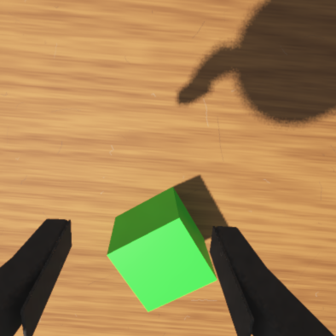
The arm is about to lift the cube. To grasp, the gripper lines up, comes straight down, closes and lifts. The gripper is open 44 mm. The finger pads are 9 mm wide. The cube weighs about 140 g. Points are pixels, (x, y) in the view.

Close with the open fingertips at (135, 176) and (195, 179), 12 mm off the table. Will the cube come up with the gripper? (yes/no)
no
